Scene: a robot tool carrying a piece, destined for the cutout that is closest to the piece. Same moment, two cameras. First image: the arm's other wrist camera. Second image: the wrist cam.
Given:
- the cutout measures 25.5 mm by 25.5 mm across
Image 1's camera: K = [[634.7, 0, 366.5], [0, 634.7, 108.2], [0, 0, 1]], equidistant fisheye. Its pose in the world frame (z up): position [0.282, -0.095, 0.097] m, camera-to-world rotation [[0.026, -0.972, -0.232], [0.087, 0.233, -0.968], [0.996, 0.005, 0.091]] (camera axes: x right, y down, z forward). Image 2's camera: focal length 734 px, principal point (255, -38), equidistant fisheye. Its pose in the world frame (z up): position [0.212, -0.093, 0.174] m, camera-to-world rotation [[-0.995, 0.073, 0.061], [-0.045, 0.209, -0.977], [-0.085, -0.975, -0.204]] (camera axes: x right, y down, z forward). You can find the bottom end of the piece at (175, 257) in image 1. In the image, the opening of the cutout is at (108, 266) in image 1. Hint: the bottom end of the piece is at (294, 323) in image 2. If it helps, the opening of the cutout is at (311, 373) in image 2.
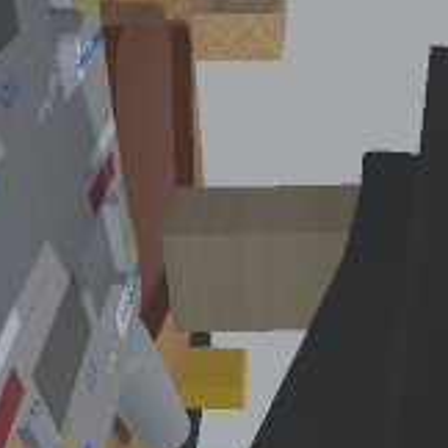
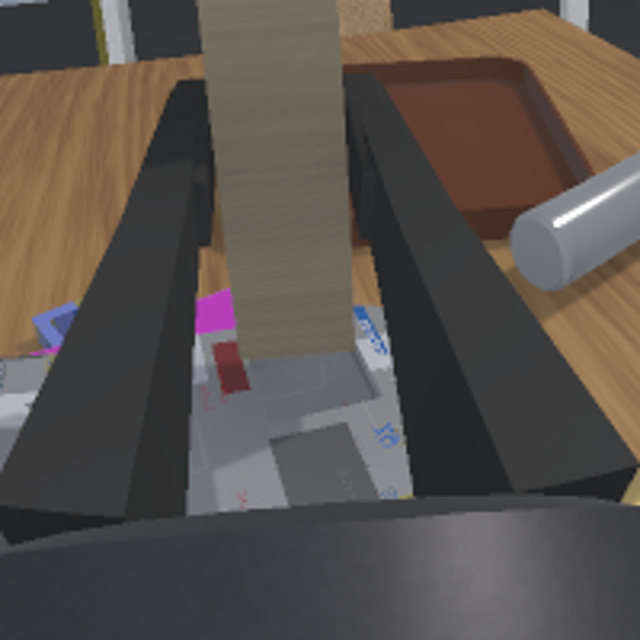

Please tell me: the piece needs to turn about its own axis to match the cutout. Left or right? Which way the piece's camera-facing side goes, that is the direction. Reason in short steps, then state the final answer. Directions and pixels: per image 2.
Across its tip, its midline runs from (240, 327) to (348, 317)
Matched to the cutout, that would run from (241, 333) to (346, 312)
So it's rolled about 11° left
Answer: right

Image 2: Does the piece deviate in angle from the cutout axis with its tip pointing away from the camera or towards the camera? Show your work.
If it were straight, the piece would be seen about 50° from end-on
It's seen about 53° from end-on
Its tail end leans 53 - 50 = 3° away from the camera, so its tip points towards the camera
Answer: towards

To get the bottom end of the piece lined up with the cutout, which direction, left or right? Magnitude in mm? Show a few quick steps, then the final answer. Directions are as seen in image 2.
Tip at (294, 323), cutout at (311, 373)
Gap along the axis ≈ 16.1 mm
Pushed straight in, it lands at (298, 374)
Its miss has a component of 13.1 px left
Scale that way ≈ 4.4 px/mm
Offset = 13.1 / 4.4 = 3.0 mm
Answer: 3.0 mm right
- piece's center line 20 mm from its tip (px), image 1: (266, 256)
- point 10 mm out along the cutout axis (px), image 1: (150, 268)
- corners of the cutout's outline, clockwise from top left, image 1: (112, 187), (129, 271), (106, 345), (81, 259)
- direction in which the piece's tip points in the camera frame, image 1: [-0.99, 0.01, -0.14]
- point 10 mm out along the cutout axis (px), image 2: (309, 342)
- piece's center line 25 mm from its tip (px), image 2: (286, 226)
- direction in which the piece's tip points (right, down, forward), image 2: [0.09, 0.98, 0.15]
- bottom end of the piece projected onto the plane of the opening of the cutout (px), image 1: (106, 254)
